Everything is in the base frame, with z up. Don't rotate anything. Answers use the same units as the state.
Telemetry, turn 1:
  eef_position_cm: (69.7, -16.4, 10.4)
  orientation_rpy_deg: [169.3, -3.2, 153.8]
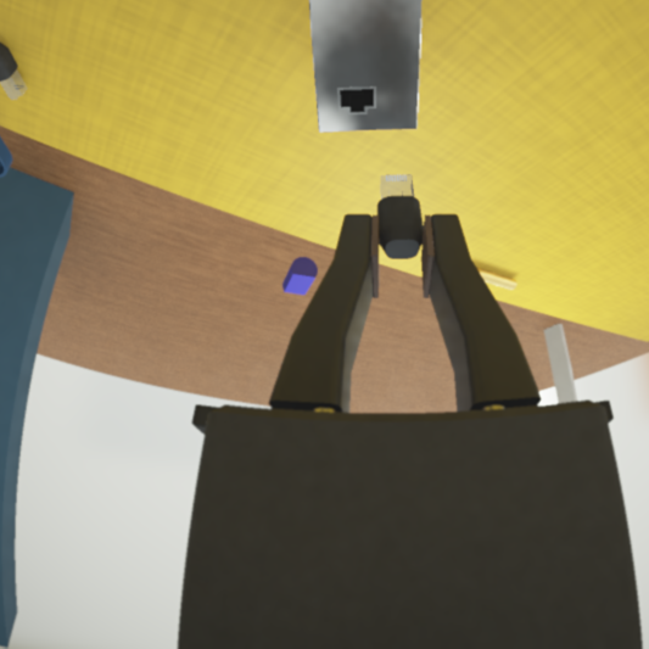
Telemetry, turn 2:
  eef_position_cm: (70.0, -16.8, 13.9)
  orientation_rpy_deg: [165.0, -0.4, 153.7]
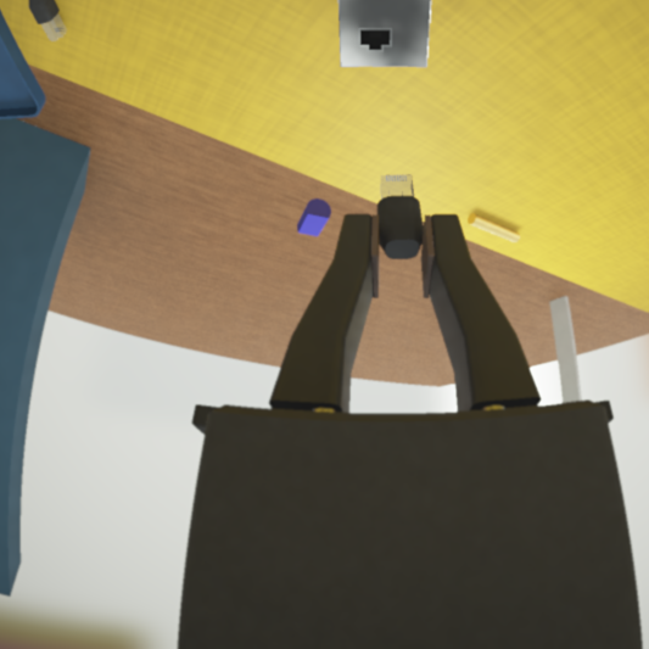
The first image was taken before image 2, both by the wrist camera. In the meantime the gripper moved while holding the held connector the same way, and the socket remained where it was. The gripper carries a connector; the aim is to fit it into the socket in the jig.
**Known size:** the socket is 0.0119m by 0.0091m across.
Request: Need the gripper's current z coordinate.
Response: 13.9
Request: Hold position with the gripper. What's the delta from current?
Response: (0.0, 0.0, 0.0)
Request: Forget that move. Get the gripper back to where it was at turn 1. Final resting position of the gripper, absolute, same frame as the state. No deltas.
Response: (69.7, -16.4, 10.4)
